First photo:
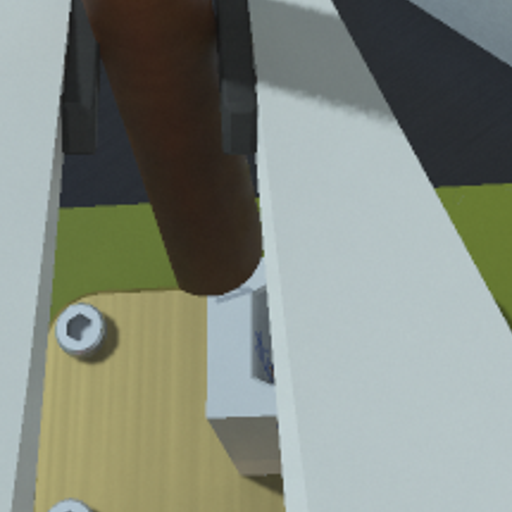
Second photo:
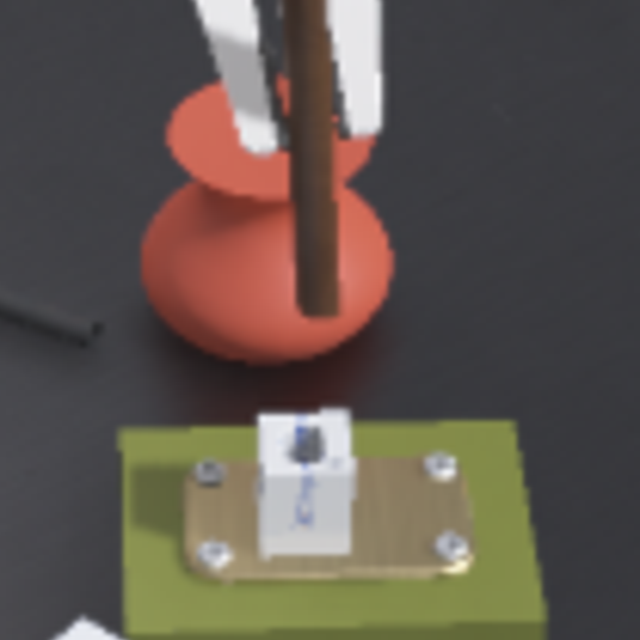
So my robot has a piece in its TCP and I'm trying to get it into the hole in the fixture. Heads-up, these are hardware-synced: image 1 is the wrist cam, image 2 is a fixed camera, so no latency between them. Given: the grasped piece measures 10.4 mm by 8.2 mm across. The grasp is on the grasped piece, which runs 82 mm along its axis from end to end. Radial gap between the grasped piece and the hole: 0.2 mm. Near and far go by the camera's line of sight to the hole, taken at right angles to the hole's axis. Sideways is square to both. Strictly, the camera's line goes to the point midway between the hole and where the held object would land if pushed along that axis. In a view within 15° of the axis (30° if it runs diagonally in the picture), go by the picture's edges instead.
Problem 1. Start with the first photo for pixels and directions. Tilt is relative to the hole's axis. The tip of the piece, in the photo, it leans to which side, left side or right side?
left
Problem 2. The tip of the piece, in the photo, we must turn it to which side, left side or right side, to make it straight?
right
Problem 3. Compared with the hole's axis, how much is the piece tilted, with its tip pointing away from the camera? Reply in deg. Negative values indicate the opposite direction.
2
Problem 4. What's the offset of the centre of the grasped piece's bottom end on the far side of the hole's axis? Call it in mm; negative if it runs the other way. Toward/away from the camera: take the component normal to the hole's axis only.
-1.5
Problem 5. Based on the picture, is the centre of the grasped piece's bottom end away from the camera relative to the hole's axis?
no
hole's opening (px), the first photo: (284, 333)
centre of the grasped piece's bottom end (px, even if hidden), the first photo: (209, 244)
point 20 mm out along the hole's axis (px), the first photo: (255, 266)
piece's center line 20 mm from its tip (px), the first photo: (184, 156)
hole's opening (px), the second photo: (306, 443)
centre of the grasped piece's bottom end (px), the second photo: (323, 304)
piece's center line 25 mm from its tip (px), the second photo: (319, 201)
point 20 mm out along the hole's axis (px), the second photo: (310, 365)
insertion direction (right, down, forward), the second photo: [-0.08, 0.82, 0.57]
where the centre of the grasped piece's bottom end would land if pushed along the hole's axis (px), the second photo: (316, 433)
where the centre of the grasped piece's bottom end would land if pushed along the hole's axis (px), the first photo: (264, 359)
